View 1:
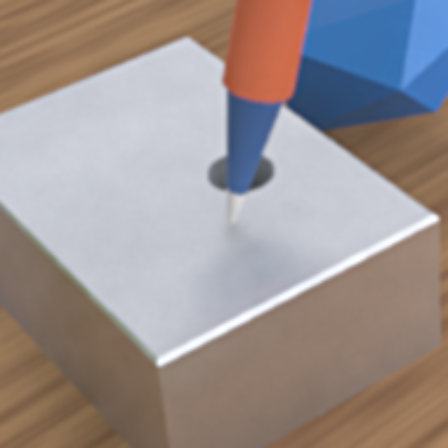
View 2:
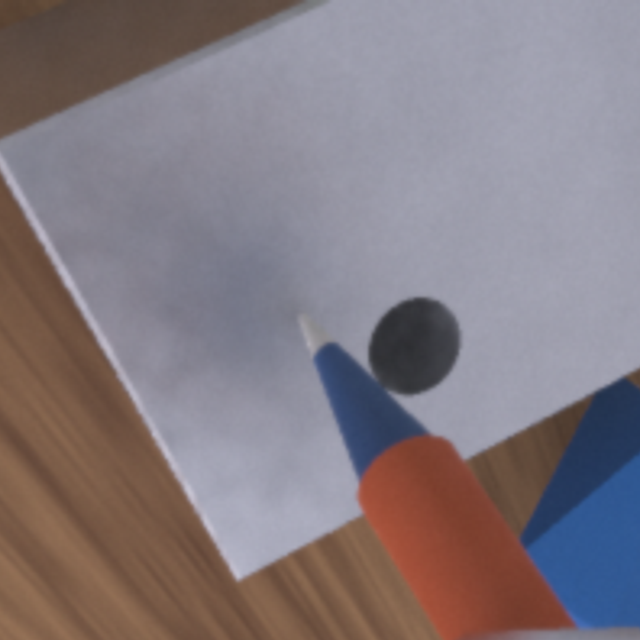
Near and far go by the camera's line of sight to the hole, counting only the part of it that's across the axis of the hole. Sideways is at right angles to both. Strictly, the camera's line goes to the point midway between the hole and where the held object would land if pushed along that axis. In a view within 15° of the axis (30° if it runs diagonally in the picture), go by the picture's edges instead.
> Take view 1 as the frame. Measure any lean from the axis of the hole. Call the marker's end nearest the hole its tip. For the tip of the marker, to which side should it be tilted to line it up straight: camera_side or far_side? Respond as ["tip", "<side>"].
["tip", "far_side"]
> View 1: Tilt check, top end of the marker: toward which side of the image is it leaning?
Right
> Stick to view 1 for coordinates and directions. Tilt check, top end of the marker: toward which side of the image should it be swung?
Left
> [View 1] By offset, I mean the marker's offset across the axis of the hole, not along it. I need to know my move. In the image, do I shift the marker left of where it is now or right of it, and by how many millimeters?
Right of it, 3.1 mm
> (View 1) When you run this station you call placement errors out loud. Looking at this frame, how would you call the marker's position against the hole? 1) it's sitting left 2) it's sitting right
1
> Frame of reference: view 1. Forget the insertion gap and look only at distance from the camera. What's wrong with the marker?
Too close to the camera.
